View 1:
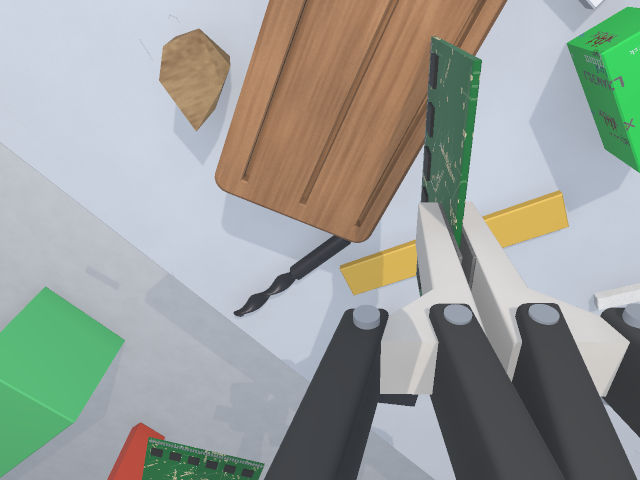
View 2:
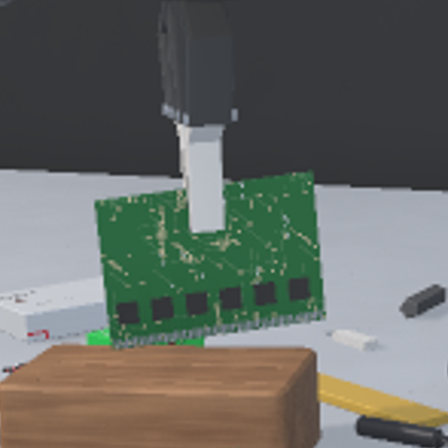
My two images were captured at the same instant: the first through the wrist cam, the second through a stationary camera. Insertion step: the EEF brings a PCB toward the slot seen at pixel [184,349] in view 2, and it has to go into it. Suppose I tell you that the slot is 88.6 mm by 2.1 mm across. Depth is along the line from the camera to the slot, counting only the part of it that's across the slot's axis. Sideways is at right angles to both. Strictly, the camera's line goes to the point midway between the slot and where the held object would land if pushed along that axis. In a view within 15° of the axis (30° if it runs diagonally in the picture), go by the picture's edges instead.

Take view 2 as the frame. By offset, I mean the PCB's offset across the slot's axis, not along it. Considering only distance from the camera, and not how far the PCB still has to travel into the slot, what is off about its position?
It is too far from the camera

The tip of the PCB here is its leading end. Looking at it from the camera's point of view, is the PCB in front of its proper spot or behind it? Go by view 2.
behind

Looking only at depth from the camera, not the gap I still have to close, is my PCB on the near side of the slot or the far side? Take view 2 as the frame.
It's on the far side.

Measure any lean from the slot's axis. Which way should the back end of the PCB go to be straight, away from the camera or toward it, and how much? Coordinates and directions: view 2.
Away from the camera, 2.5 degrees.

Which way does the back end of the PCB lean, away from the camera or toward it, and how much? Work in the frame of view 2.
Toward the camera, 2.5 degrees.

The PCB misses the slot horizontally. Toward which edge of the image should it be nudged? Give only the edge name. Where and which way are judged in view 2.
left

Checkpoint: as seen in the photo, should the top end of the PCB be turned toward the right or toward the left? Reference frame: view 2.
right

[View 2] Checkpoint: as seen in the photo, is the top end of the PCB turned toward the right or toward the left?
left
